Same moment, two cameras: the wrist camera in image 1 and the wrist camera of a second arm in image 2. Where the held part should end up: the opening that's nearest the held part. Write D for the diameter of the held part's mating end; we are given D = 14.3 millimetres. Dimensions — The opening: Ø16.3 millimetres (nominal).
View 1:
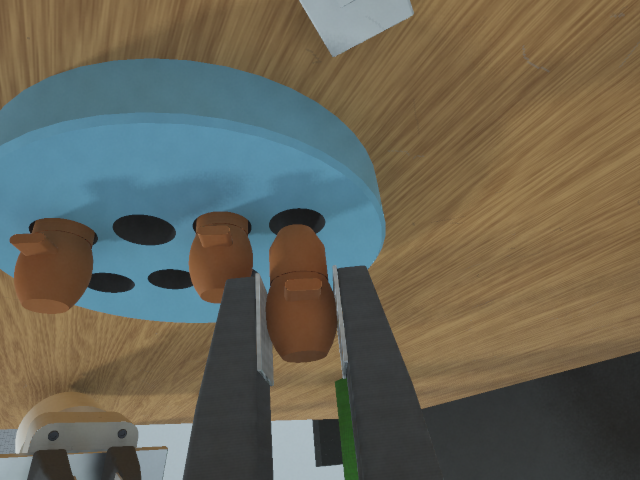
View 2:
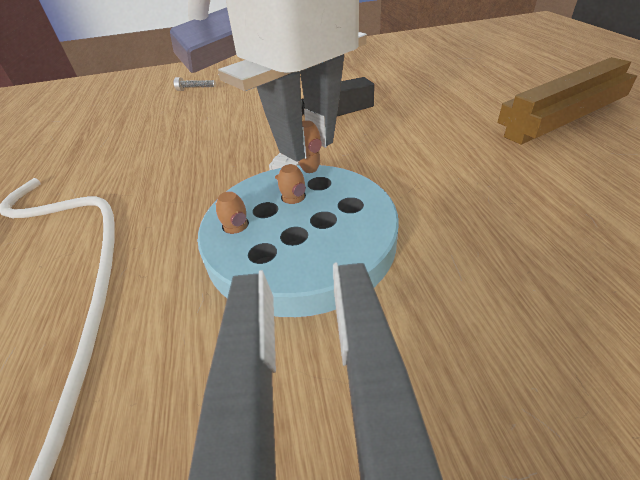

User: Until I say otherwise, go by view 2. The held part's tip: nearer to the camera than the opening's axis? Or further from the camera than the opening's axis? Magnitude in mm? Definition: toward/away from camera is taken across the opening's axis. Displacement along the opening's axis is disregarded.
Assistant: 5.9 mm further

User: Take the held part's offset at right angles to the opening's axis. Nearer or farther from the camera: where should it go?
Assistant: nearer
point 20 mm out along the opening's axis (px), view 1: (302, 288)
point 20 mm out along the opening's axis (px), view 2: (317, 157)
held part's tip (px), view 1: (295, 233)
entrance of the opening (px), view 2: (319, 183)
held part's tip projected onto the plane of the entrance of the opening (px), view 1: (293, 209)
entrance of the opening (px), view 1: (297, 224)
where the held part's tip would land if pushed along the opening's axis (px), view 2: (311, 179)
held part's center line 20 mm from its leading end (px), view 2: (307, 142)

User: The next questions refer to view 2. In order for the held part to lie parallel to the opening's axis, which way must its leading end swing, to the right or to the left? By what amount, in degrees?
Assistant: 0.0°
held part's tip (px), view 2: (310, 169)
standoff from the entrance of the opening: 7.9 mm
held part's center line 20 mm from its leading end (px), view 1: (301, 305)

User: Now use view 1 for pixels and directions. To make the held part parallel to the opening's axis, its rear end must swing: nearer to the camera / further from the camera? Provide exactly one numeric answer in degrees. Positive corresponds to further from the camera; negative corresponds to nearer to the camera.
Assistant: 0.0

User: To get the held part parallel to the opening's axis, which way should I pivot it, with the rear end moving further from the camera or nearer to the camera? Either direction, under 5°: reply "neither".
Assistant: neither
